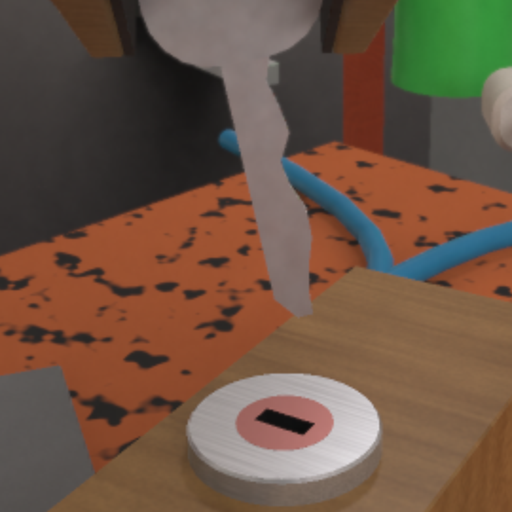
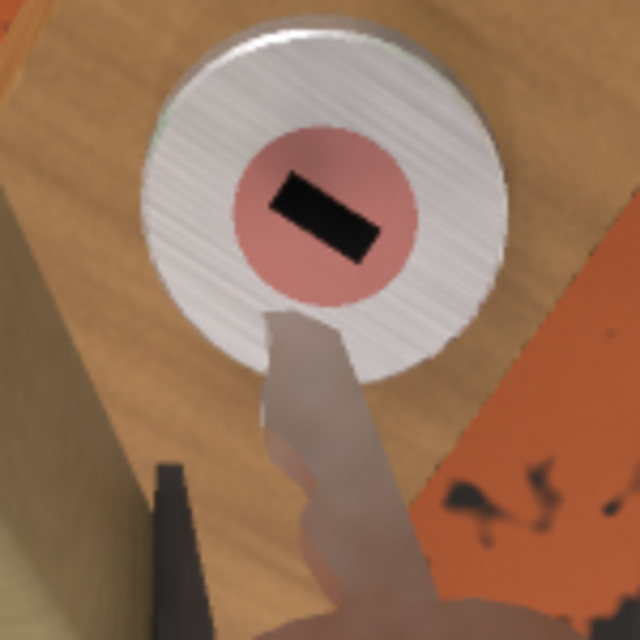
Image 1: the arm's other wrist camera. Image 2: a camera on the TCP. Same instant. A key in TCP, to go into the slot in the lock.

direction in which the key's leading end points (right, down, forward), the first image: [0.21, 0.96, 0.17]
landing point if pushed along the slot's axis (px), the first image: x=305, y=413
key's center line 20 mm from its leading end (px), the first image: x=271, y=162
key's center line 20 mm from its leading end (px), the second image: x=338, y=499
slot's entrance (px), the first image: x=284, y=421

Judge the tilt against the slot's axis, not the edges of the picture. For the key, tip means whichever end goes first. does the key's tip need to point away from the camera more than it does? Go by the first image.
yes

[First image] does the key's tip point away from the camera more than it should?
no
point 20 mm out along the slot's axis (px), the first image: x=282, y=280
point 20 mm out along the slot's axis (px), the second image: x=321, y=334
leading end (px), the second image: x=279, y=327

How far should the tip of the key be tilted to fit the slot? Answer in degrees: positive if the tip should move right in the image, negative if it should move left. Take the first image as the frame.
-12°
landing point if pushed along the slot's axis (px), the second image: x=285, y=243

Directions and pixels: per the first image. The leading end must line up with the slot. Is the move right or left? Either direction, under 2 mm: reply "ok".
left

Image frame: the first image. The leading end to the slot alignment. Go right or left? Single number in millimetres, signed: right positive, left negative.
-2.8
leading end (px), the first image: x=305, y=312

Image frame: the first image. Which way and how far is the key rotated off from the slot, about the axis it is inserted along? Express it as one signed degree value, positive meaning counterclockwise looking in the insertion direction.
+34°

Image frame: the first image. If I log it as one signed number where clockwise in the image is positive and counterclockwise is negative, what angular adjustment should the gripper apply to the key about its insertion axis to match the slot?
34°
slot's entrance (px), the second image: x=325, y=218

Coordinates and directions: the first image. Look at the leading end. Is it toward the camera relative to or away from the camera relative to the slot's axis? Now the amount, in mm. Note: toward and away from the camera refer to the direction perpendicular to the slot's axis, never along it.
1.9 mm away
